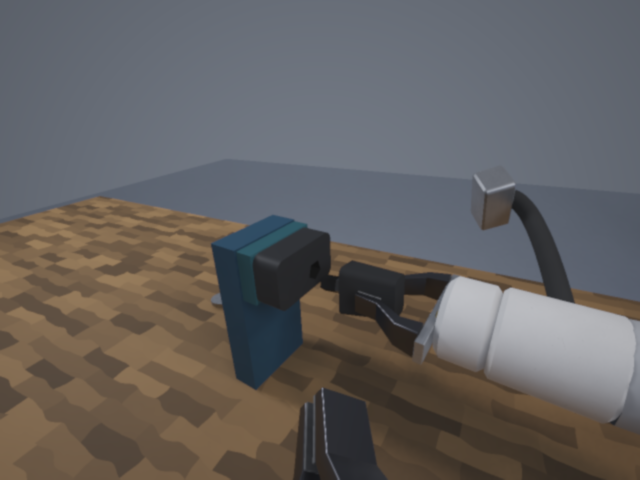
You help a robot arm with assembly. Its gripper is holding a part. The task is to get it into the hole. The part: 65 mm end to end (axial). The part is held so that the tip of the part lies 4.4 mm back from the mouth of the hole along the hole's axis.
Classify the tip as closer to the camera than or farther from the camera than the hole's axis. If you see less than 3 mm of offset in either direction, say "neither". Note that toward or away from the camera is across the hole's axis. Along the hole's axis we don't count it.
farther
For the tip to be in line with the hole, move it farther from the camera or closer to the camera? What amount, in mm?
13.1 mm closer
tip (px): [323, 282]
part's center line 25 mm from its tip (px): [350, 287]
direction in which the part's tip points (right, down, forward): [-0.86, -0.10, 0.50]
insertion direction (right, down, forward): [-0.83, -0.21, 0.51]
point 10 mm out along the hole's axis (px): [325, 273]
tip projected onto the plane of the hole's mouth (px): [319, 280]
